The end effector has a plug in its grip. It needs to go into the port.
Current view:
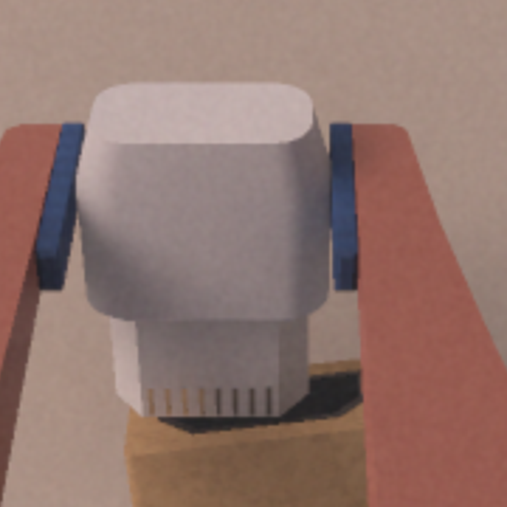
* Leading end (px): [212, 389]
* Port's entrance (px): [265, 402]
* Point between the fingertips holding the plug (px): [207, 140]
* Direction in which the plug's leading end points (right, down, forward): [0.00, 0.81, 0.58]
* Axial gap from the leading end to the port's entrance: 2 mm
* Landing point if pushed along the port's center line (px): [215, 408]
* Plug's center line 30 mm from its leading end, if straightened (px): [173, 90]
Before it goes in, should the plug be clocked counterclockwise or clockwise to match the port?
counterclockwise
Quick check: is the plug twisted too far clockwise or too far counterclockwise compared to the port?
clockwise
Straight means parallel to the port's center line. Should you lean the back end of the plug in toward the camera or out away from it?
away
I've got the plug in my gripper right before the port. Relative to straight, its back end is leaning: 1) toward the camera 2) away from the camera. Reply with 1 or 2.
1
